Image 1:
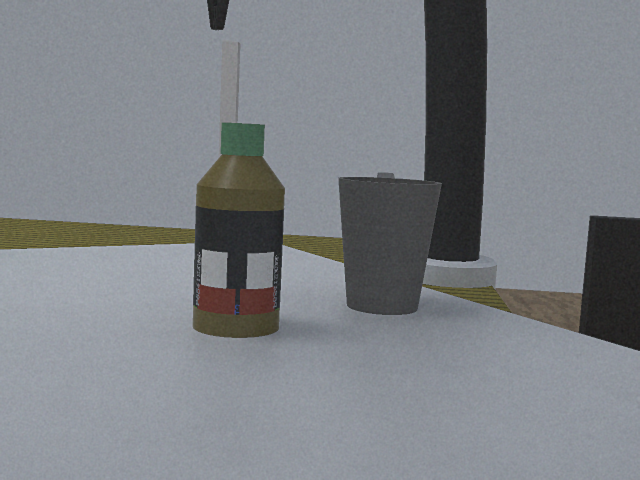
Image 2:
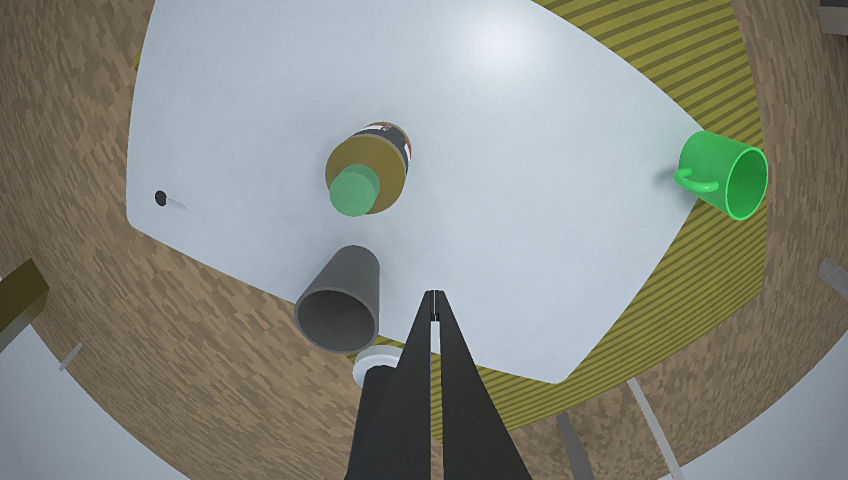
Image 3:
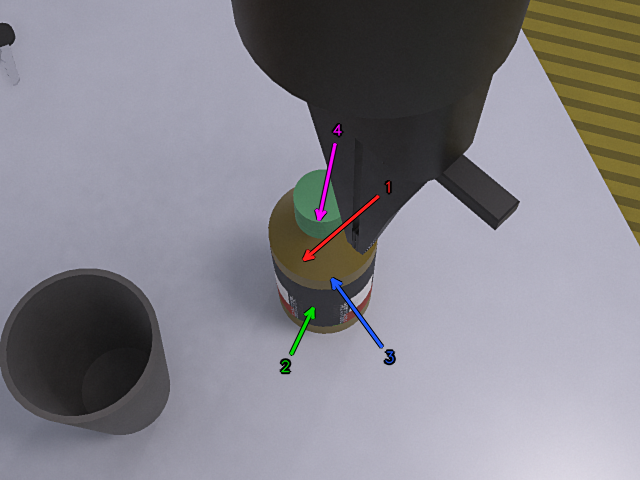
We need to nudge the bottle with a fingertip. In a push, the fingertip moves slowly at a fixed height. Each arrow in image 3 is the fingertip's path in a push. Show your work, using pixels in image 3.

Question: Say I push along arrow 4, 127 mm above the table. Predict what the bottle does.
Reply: Center of mass: (324, 255)
Path: (334, 144) to (319, 218)
The push is 127 mm up, and the edge of the base is 29 mm past the center of mass.
Tipping takes table friction over about 0.2, and most tables have more.
Answer: It starts to tip over.
